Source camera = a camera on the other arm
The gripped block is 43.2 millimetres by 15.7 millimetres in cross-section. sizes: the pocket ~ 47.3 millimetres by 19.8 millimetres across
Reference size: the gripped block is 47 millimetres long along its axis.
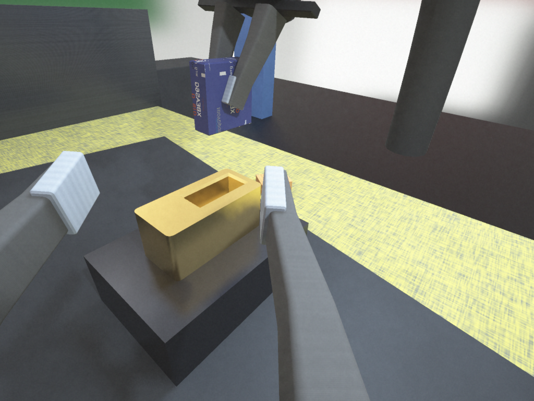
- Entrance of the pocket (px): x=215, y=188
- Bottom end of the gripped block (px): x=224, y=127
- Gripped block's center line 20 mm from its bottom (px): x=223, y=100
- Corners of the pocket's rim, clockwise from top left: x=183, y=195, x=228, y=174, x=245, y=182, x=200, y=205
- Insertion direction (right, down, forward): [-0.05, 0.83, 0.55]
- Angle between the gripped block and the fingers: 26°
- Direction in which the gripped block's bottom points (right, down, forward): [-0.05, 0.84, 0.54]
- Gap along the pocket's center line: 43 mm
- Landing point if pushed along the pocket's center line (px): x=226, y=176

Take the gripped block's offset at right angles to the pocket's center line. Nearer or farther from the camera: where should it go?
nearer

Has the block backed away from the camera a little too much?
Yes

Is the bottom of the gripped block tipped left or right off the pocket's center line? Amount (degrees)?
0°
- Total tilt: 1°
